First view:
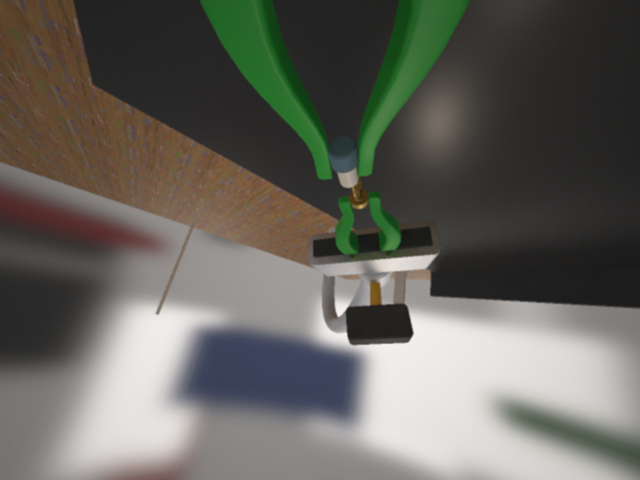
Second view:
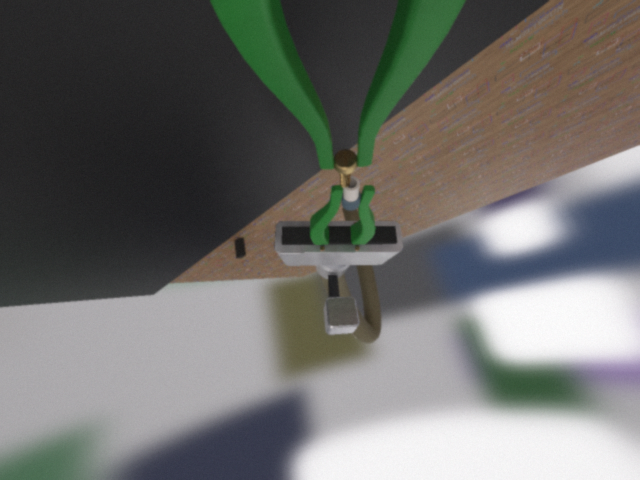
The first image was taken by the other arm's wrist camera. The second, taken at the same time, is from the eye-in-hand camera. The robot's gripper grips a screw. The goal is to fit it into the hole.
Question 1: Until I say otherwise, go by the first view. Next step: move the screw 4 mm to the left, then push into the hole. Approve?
Yes. It's already straight, so go ahead.
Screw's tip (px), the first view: (355, 178)
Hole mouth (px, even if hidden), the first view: (349, 179)
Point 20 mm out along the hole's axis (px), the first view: (353, 199)
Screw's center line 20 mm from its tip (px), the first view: (359, 199)
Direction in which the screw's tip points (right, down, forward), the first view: [-0.21, -0.35, -0.91]
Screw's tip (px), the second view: (345, 183)
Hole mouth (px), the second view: (351, 183)
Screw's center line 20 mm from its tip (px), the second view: (345, 161)
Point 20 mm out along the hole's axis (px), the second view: (351, 160)
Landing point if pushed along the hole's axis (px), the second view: (345, 183)
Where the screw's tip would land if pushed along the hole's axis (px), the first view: (355, 178)
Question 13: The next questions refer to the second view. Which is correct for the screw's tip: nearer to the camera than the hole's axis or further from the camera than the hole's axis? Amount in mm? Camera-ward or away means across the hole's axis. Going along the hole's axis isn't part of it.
0 mm
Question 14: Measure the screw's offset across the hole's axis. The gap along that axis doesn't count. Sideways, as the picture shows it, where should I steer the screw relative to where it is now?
Further right
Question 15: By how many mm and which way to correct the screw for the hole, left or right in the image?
4 mm right
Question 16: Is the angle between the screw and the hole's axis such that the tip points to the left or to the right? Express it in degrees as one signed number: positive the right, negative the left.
-1.3
